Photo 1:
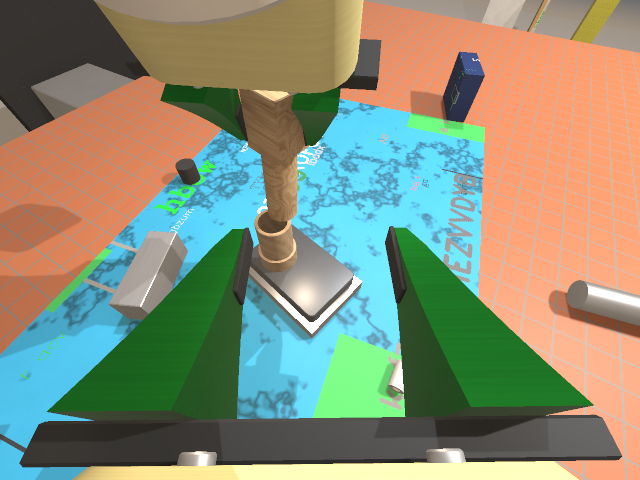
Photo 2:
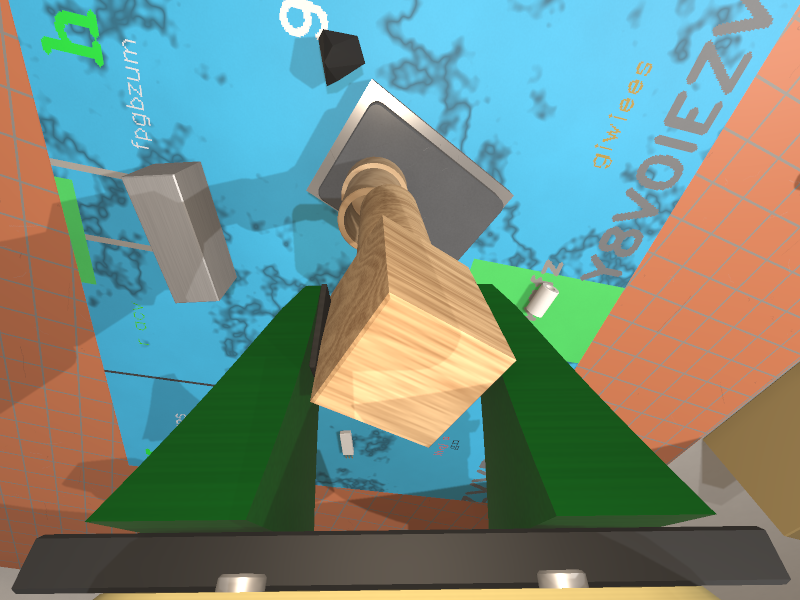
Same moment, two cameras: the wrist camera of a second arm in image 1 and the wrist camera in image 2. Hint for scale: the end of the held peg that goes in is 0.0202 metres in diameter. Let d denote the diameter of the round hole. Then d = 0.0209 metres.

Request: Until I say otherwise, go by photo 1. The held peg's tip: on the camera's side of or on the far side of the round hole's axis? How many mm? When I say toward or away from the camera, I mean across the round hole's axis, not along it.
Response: Far side, 3.1 mm
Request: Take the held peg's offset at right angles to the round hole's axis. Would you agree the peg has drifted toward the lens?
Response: No
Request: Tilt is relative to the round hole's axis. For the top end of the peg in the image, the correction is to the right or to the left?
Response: left
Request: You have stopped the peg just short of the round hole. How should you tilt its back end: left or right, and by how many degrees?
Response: Left, 3°
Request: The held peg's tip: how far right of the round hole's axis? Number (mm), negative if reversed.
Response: 8.0
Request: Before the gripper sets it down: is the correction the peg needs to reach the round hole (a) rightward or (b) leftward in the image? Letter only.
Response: b
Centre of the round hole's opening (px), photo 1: (272, 221)
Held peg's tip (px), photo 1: (282, 210)
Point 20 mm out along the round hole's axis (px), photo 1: (269, 201)
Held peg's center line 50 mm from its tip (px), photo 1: (278, 148)
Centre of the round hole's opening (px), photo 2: (371, 222)
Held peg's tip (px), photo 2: (389, 213)
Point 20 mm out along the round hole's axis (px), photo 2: (369, 243)
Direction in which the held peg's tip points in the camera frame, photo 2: [-0.07, -0.51, 0.86]
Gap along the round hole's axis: 6.6 mm
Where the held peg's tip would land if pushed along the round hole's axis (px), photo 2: (389, 207)
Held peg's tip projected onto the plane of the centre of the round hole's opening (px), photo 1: (283, 216)
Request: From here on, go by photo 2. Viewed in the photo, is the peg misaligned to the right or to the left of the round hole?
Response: Right
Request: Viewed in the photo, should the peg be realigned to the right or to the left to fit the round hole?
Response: Left
